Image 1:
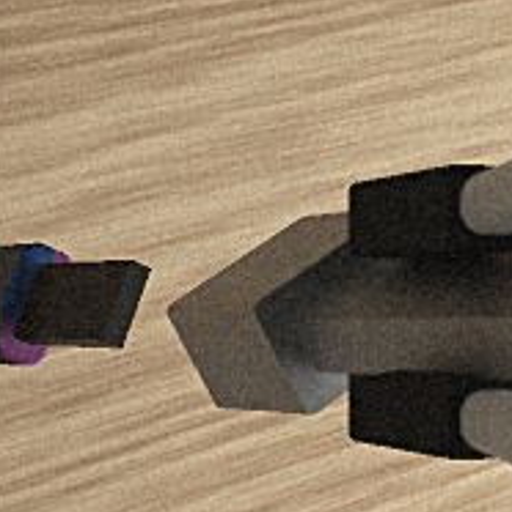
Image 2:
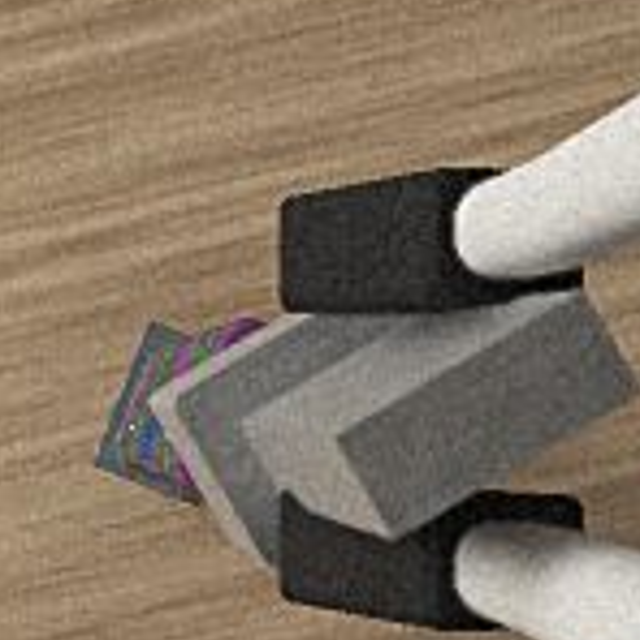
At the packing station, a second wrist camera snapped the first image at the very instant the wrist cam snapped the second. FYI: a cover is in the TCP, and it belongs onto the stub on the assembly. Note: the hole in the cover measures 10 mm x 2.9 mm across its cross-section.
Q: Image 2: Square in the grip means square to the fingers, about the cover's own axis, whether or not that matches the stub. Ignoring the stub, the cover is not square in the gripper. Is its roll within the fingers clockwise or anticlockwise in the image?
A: Anticlockwise
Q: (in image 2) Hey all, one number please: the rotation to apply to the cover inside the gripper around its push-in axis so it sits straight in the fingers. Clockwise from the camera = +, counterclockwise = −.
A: 30.6°
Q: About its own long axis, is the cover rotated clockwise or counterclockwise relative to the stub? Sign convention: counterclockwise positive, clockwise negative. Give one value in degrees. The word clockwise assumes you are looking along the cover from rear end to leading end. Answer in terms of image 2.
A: -37.3
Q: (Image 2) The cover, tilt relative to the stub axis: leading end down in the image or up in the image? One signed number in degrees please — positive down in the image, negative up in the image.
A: -0.8
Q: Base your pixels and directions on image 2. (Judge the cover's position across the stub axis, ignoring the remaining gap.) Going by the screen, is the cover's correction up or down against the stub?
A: The correction is down on the screen.
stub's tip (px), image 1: [127, 304]
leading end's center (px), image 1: [262, 311]
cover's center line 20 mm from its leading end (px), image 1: [375, 308]
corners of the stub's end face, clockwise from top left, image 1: [131, 259], [151, 268], [122, 349], [102, 340]
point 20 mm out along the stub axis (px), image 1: [217, 304]
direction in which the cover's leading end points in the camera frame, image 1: [-0.44, 0.01, 0.90]
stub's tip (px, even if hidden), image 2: [270, 411]
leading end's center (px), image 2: [318, 401]
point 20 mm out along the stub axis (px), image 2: [298, 411]
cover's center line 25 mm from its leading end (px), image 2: [381, 406]
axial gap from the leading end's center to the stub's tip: 29.4 mm
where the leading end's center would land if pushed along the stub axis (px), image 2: [274, 402]
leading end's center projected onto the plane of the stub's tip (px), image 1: [124, 310]
